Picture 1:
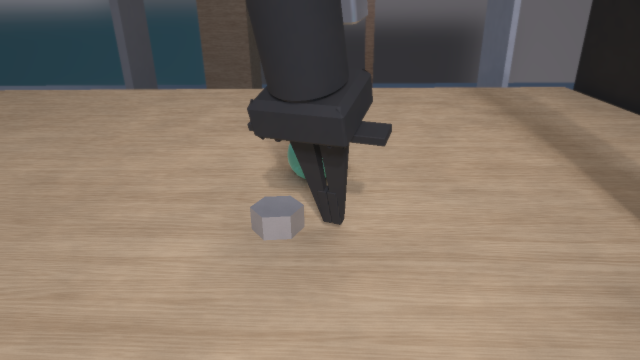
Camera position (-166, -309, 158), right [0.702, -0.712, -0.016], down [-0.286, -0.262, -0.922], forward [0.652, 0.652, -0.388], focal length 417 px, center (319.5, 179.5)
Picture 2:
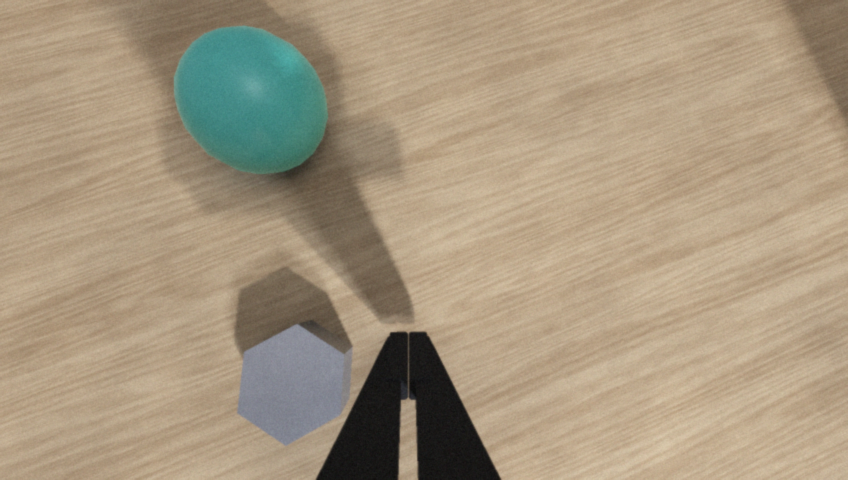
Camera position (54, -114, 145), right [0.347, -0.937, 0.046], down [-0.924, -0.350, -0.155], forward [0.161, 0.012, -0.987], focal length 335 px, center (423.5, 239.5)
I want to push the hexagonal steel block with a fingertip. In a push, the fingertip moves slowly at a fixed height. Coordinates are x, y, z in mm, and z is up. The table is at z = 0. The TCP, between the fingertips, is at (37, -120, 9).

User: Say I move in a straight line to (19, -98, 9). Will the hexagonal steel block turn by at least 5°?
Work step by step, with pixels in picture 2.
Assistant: The push goes from (408, 340) to (338, 362).
In picture 2, it goes mostly left.
The center of mass is at (300, 376).
The push's line passes through the center of mass.
Pushing left, through the center of mass, slides it with almost no turn.
Answer: No.
